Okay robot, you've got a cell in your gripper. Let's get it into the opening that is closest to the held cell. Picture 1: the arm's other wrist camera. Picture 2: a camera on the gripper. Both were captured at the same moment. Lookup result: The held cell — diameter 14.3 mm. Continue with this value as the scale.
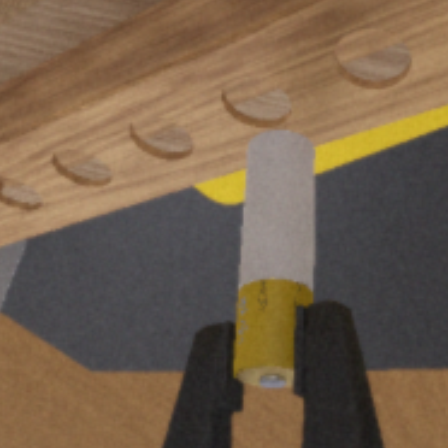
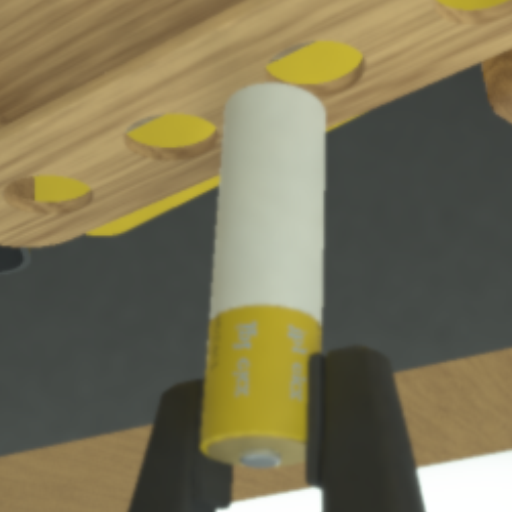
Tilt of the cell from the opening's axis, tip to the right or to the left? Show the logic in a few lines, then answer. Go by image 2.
Tip at (275,111)
50 mm back along its center line: (260,452)
If it were straight, that would be at (314,457)
The difference has a component of 51.4 px to the left
At about 8.16 px/mm, that's 51.4 / 8.16 = 6.3 mm
Its rear end leans asin(6.3 / 50) = 7° that way, so its tip points to the right
Answer: right

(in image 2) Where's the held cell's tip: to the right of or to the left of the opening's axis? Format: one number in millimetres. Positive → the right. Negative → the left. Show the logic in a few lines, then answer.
Tip at (275,111), opening at (315,70)
Gap along the axis ≈ 8.5 mm
Pushed straight in, it lands at (269,60)
Its miss has a component of 44.3 px to the left
Scale that way ≈ 6.78 px/mm
Offset = 44.3 / 6.78 = 6.5 mm
Answer: -6.5

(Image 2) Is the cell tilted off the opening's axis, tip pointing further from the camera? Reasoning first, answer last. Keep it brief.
If it were straight, the cell would be seen about 59° from end-on
It's seen about 54° from end-on
Its rear end leans 59 - 54 = 5° nearer to the camera, so its tip points further from the camera
Answer: yes

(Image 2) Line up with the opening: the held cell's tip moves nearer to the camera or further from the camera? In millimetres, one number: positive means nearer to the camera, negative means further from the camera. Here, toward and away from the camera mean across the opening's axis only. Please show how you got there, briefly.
Image 2: tip at (275,111), opening at (315,70)
Image 1: tip at (281,148), opening at (256,103)
Let g be the gap along the axis, d the offset away from image 2's camera, and s the offset to the right in image 2
s ≈ -6.5 mm
In image 2 it looks 5.0 mm out along the axis: 0.84 g + 0.54 d + 0.01 s = 5.0
In image 1 it looks 7.7 mm out along the axis: 0.74 g - 0.65 d + 0.18 s = 7.7
Solving: g = 8.5 mm, d = -3.9 mm
Answer: -3.9
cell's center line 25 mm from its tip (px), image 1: (277,254)
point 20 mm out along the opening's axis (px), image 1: (238,176)
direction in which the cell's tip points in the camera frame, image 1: [-0.01, -0.90, 0.43]
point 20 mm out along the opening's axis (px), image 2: (331,190)
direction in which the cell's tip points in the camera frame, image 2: [-0.01, -0.90, 0.43]
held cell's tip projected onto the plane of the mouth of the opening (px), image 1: (287,119)
